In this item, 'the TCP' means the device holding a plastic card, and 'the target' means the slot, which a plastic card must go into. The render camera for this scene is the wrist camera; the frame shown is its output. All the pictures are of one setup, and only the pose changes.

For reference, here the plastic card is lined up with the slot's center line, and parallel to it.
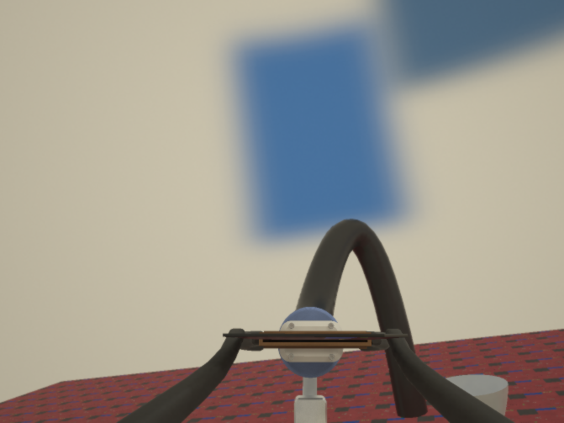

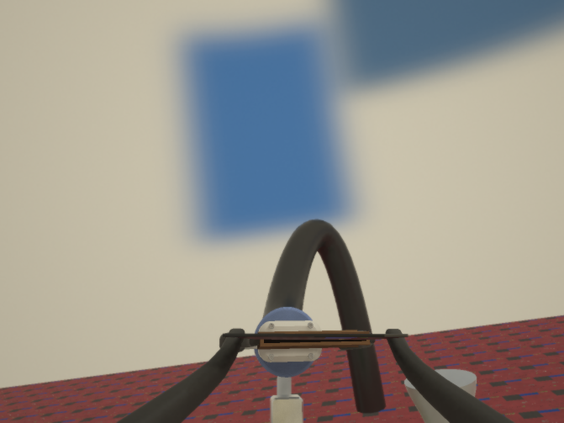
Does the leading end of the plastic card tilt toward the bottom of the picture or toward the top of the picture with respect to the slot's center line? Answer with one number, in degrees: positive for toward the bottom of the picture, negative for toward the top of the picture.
0.1

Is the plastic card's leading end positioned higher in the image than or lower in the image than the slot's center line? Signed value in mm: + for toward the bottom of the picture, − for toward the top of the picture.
0

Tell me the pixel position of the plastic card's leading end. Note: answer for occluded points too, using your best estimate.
(314, 338)

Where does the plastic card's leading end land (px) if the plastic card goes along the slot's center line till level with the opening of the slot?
(308, 339)

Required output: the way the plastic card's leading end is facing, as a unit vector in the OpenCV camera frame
[0.02, 0.38, 0.93]

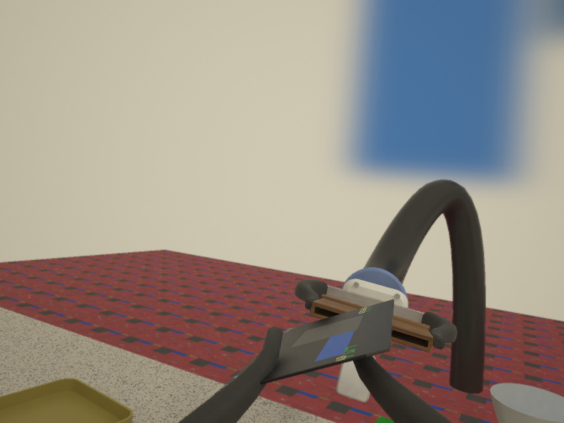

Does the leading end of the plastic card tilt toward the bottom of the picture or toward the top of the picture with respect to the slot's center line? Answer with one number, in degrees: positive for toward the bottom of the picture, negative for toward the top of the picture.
-6.0

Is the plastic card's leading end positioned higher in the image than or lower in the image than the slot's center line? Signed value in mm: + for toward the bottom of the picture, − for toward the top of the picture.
-5

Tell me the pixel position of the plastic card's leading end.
(339, 315)

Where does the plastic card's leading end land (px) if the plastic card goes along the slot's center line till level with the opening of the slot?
(341, 314)

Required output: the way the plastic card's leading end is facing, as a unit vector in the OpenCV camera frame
[0.21, 0.13, 0.97]

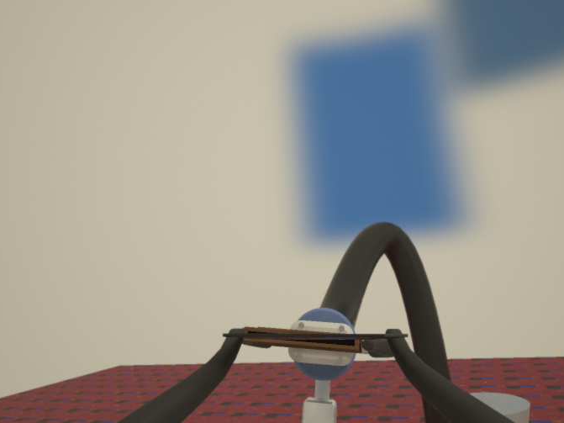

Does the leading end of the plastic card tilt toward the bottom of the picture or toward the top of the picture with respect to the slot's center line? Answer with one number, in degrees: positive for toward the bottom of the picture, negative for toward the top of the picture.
-0.7

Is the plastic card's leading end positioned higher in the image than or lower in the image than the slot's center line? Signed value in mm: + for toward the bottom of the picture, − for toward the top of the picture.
1

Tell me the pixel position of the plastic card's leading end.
(314, 338)

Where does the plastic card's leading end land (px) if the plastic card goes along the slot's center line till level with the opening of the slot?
(318, 339)

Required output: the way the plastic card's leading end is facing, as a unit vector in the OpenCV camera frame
[0.02, 0.38, 0.93]

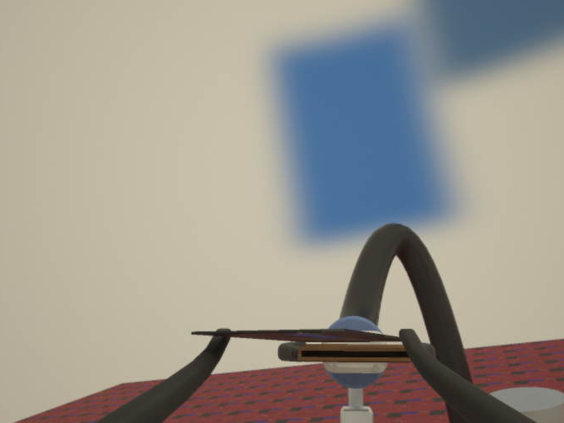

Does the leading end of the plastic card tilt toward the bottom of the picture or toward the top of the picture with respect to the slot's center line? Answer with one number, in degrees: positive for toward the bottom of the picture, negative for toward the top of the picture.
1.1

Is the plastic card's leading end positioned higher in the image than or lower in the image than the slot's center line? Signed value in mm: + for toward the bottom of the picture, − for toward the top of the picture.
-6

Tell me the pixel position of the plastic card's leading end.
(359, 341)

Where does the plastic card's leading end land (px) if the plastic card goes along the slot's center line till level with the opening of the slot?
(360, 341)

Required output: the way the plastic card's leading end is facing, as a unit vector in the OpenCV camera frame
[0.45, 0.36, 0.82]

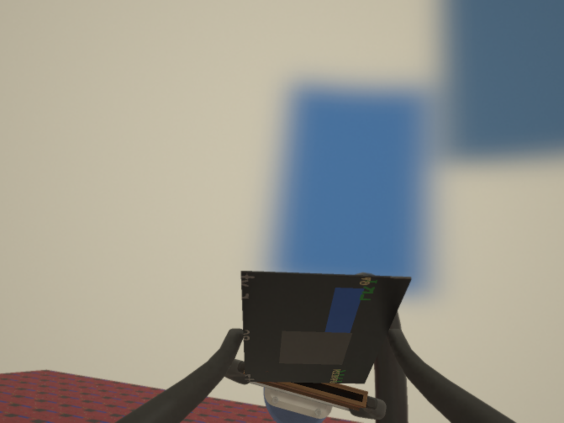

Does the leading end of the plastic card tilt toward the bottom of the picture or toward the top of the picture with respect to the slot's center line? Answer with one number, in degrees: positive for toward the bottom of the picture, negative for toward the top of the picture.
18.6

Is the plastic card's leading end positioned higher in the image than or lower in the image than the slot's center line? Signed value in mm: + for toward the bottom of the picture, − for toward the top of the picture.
0

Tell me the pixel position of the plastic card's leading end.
(305, 381)

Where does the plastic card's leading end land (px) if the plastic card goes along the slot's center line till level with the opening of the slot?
(305, 382)

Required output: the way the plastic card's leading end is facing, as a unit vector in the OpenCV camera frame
[-0.08, 0.73, 0.68]
